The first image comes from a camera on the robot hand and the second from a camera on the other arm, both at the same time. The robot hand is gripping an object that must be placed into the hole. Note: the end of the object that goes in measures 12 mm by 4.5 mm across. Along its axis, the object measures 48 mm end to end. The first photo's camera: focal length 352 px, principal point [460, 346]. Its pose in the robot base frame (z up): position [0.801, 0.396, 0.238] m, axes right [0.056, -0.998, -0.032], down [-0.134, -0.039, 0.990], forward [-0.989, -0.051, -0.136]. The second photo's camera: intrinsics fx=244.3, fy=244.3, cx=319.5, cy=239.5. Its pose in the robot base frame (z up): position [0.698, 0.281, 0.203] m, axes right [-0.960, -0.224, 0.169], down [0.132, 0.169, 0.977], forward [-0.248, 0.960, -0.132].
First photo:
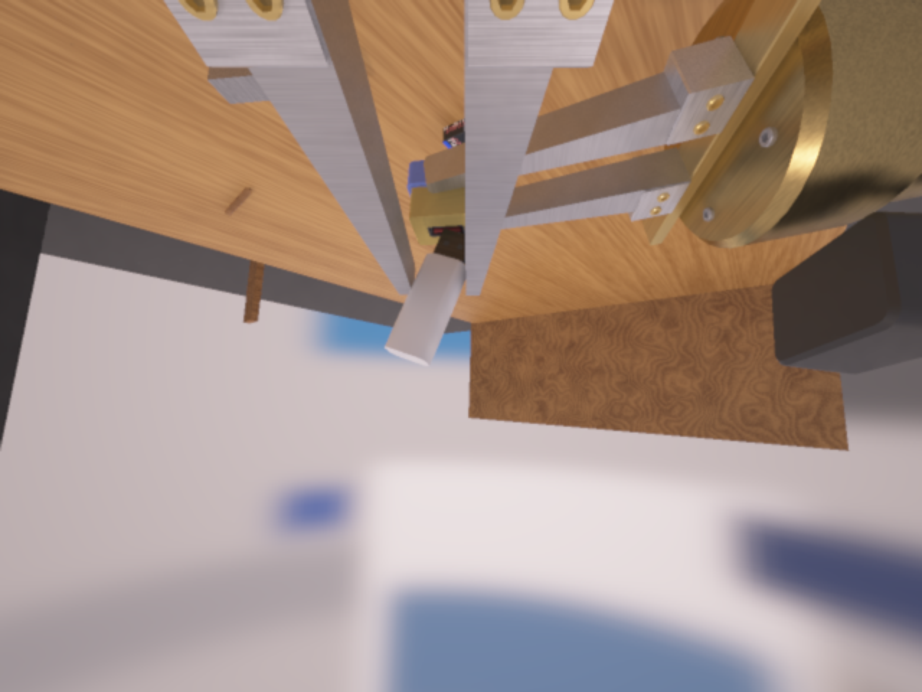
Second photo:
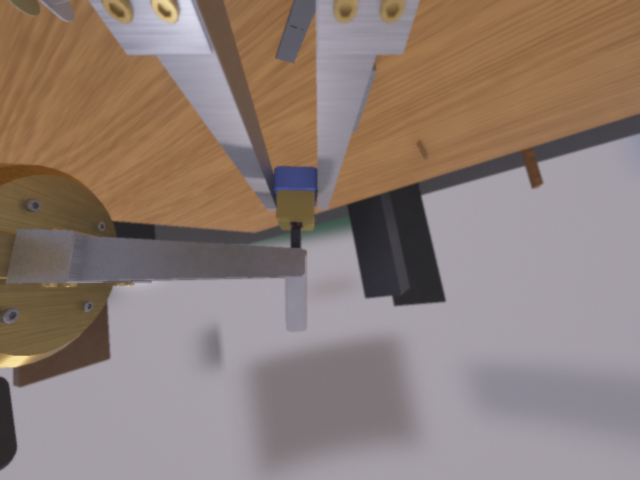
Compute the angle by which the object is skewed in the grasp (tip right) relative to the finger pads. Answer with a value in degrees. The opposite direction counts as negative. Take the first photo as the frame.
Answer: +20

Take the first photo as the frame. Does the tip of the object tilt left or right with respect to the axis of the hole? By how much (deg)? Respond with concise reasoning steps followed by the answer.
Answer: Tip at [459, 235]
30 mm back along its center line: [428, 308]
If it were straight, that would be at [457, 311]
The difference has a component of 29.7 px left
At about 2.95 px/mm, that's 29.7 / 2.95 = 10.1 mm
Its rear end leans asin(10.1 / 30) = 20° that way, so its tip points right
Final answer: Right, 20 deg

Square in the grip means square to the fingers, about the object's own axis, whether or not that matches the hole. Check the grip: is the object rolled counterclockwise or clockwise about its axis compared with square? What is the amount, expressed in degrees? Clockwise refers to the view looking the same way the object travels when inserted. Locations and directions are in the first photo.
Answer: Counterclockwise, 7 deg

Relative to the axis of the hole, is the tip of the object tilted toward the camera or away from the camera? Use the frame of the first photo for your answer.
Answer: Toward

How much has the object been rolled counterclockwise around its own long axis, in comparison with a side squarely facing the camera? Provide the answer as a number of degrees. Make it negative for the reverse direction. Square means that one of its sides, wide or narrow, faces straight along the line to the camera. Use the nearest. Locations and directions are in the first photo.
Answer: +21

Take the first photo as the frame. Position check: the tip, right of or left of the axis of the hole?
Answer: Right

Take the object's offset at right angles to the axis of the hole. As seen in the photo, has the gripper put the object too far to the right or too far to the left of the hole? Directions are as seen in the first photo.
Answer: It has put it too far to the right.

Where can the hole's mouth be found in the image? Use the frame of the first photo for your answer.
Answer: [446, 231]

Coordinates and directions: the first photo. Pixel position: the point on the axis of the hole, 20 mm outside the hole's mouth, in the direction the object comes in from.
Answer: [444, 280]

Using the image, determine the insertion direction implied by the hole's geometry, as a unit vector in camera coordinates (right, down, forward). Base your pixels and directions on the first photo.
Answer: [0.02, -0.95, 0.30]

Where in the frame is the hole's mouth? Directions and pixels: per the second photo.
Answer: [296, 225]

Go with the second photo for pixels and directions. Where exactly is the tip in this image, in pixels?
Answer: [296, 227]

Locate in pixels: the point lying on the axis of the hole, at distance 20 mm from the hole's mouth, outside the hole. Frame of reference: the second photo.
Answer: [295, 266]

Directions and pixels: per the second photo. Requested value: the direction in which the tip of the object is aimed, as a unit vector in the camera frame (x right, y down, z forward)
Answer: [0.01, -0.98, -0.17]

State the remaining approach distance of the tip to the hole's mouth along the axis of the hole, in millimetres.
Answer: 2.1 mm

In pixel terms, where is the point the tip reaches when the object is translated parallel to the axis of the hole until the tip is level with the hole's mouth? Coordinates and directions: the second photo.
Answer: [296, 222]

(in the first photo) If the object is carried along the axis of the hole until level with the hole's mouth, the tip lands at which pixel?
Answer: [459, 230]
